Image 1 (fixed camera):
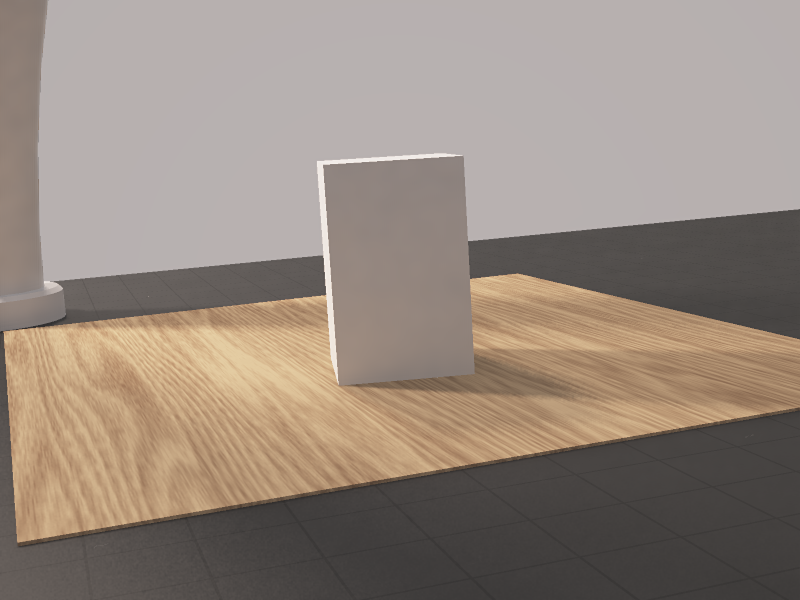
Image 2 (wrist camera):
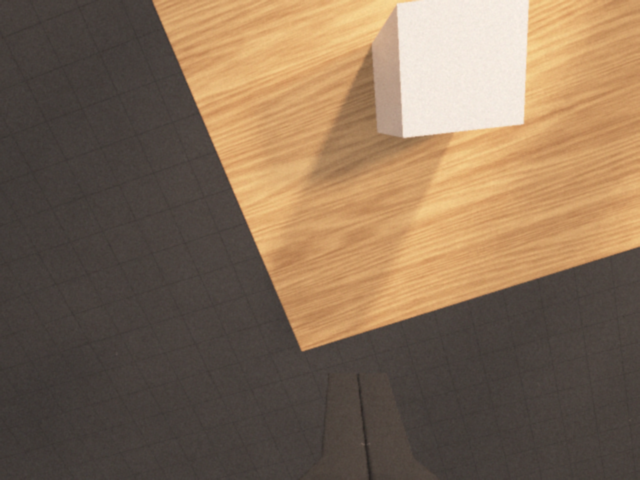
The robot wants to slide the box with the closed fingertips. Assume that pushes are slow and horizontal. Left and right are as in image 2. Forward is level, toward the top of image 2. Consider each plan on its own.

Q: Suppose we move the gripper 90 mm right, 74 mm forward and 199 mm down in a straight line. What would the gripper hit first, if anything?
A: The box

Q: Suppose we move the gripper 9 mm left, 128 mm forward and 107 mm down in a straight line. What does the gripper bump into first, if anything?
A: Nothing

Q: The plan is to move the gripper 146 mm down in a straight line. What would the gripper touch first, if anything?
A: Nothing
